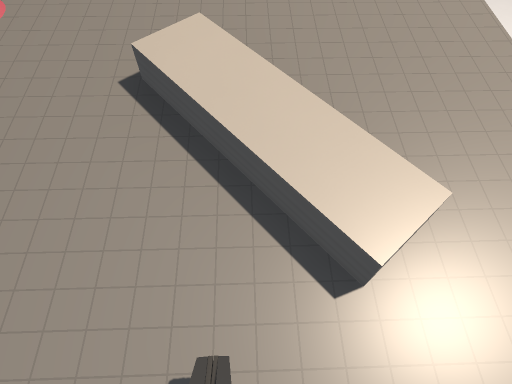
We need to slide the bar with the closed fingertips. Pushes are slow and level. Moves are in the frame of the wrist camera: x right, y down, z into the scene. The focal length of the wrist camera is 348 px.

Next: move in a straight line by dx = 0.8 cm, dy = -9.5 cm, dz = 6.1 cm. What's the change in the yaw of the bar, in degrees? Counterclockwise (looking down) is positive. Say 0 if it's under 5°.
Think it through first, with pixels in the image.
The push goes from [213, 362] to [246, 90].
In the image, it goes mostly up.
The center of mass is at [266, 124]. Projected to the push's height, it's at [266, 116].
The push's line passes left of the center of mass.
Pushing up, left of the center of mass, turns it clockwise.
Answer: -11

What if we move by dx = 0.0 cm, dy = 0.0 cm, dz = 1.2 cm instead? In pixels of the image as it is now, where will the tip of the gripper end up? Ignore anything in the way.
[218, 344]
